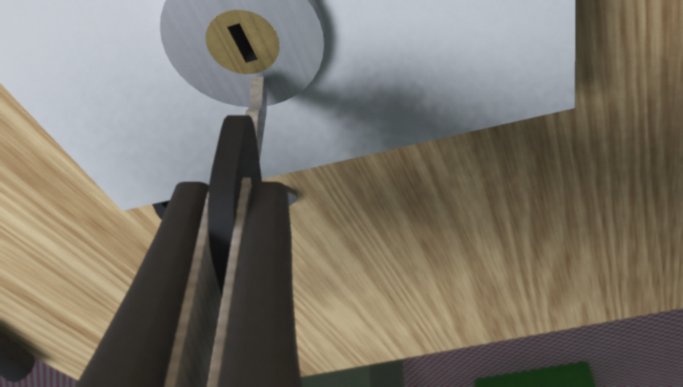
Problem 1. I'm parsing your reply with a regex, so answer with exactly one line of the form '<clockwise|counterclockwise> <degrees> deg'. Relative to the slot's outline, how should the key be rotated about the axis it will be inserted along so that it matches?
counterclockwise 18 deg
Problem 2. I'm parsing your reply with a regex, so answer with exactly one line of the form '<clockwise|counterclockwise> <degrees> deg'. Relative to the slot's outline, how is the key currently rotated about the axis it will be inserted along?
clockwise 18 deg
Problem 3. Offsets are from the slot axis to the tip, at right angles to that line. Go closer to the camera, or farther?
Closer.
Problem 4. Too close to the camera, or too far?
Too far.
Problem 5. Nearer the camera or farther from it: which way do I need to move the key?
Nearer the camera.
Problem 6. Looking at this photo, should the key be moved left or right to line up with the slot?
It should be moved left.
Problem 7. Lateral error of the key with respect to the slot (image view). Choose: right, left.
Right
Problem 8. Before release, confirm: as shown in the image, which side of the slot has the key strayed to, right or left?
Right
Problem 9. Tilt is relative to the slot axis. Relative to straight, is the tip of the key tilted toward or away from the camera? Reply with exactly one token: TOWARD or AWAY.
AWAY
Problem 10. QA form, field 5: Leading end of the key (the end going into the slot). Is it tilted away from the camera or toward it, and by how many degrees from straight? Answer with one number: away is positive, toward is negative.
2°
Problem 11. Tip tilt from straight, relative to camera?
2° away from the camera.
